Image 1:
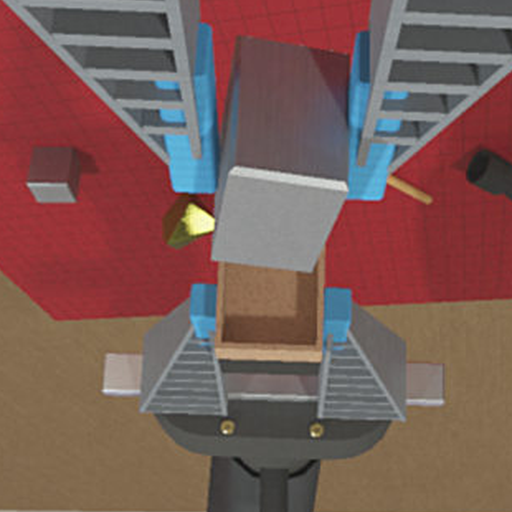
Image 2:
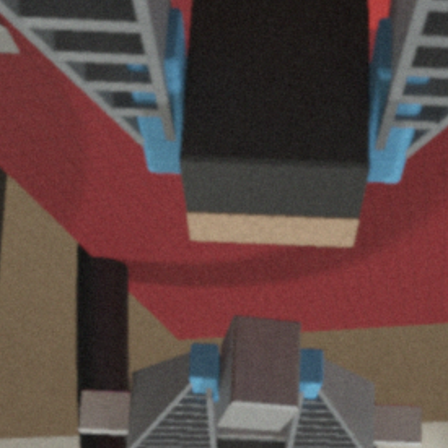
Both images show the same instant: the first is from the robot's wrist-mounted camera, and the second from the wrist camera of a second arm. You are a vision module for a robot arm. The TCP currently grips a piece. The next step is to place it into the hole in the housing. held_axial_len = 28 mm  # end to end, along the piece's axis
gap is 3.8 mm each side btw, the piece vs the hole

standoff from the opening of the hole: 70 mm

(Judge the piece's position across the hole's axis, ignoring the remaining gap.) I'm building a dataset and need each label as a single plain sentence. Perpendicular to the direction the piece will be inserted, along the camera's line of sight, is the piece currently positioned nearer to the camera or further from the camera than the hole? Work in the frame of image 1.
It is positioned nearer to the camera.

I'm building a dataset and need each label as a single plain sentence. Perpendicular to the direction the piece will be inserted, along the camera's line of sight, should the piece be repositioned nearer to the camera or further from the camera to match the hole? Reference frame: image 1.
It should be repositioned further from the camera.

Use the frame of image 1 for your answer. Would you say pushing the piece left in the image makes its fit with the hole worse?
Yes

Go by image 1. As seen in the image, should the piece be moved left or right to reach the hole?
Right
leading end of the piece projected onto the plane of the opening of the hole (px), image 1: (269, 332)
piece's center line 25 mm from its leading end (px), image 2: (250, 385)
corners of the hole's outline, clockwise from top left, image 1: (226, 230), (319, 233), (316, 345), (220, 342)
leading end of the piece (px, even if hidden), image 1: (263, 207)
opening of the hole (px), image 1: (270, 287)
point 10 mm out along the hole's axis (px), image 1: (270, 272)

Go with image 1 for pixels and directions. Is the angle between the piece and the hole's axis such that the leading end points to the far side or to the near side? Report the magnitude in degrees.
near side, 4°

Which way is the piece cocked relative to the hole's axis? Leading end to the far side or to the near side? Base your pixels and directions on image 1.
near side
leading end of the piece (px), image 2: (266, 361)
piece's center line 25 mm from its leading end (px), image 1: (288, 122)

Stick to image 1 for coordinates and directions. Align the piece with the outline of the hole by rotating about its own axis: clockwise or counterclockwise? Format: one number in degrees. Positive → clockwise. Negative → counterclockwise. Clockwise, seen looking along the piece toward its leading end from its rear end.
0

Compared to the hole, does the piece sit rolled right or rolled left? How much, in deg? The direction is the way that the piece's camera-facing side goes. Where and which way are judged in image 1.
0°
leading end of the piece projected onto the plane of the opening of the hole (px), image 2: (271, 219)
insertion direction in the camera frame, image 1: [0.00, 0.18, 0.98]

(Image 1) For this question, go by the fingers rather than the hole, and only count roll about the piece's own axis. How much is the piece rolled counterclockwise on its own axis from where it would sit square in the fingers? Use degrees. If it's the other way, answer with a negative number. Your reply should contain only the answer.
0
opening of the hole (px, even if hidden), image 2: (275, 159)

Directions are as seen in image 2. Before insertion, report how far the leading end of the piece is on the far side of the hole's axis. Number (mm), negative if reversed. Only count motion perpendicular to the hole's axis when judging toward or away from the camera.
-13

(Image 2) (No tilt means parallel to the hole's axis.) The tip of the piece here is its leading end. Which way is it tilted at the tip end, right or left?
right

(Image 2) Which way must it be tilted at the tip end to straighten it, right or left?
left
